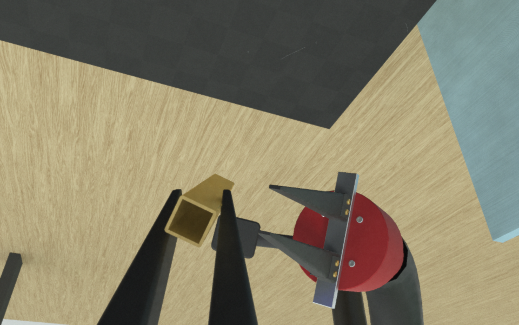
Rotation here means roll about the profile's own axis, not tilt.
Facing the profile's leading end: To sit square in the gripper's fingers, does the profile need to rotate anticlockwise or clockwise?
clockwise
